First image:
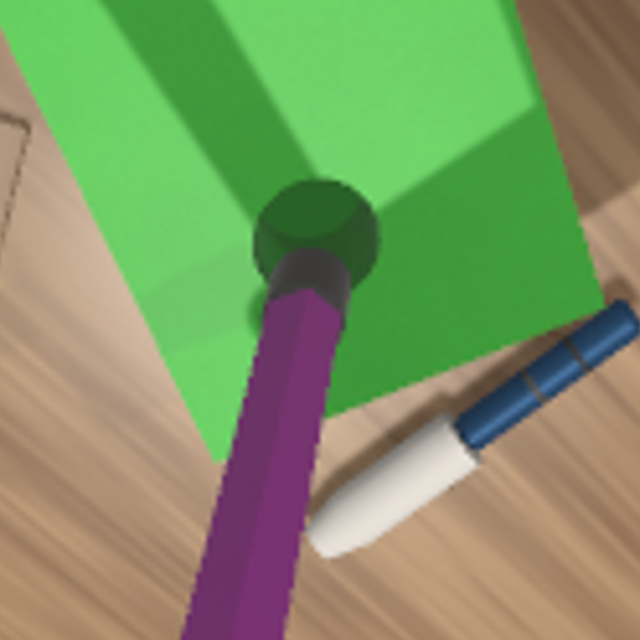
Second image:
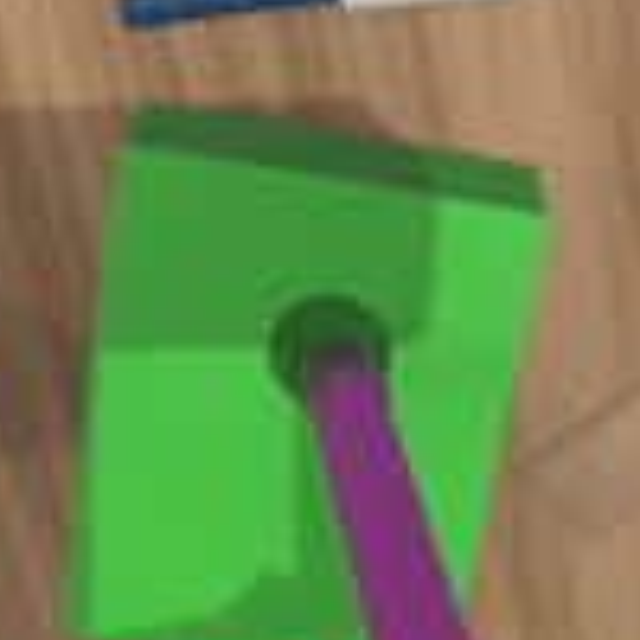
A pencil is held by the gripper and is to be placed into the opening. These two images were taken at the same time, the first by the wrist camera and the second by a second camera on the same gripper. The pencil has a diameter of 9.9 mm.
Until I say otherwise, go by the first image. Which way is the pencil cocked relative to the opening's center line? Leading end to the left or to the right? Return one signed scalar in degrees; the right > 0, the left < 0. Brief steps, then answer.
Leading end at (311, 282)
50 mm back along its center line: (263, 503)
If it were straight, that would be at (336, 479)
The difference has a component of 75.8 px to the left
At about 10.31 px/mm, that's 75.8 / 10.31 = 7.4 mm
Its back end leans asin(7.4 / 50) = 9° that way, so its leading end points to the right
Answer: 9
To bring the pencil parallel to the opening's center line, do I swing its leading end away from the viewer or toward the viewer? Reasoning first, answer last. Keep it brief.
Leading end at (311, 282)
50 mm back along its center line: (263, 503)
If it were straight, that would be at (336, 479)
The difference has a component of 16.2 px away from the viewer
At about 9.06 px/mm, that's 16.2 / 9.06 = 1.8 mm
Its back end leans asin(1.8 / 50) = 2° that way, so its leading end points toward the viewer
Answer: Away
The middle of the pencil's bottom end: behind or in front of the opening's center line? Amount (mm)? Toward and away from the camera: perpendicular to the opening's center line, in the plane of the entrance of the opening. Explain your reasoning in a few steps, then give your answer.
The first image: leading end at (311, 282), opening at (316, 242)
The second image: leading end at (340, 370), opening at (329, 353)
Let g be the gap along the axis, d the offset away from the first image's camera, and s the offset to the right in the first image
s ≈ -1.2 mm
In the first image it looks 4.5 mm out along the axis: 0.35 g + 0.94 d + 0.01 s = 4.5
In the second image it looks 1.9 mm out along the axis: 0.34 g - 0.9 d - 0.26 s = 1.9
Solving: g = 8.8 mm, d = 1.5 mm
Answer: Behind, 1.5 mm
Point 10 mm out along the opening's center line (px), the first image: (320, 272)
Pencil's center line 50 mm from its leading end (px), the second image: (394, 554)
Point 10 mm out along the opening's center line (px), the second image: (325, 380)
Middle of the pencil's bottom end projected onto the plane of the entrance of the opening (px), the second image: (343, 347)
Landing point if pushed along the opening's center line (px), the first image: (308, 256)
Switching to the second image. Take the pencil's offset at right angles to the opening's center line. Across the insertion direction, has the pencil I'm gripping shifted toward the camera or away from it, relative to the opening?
It has shifted toward the camera.
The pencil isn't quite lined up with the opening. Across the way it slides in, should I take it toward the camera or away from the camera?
away
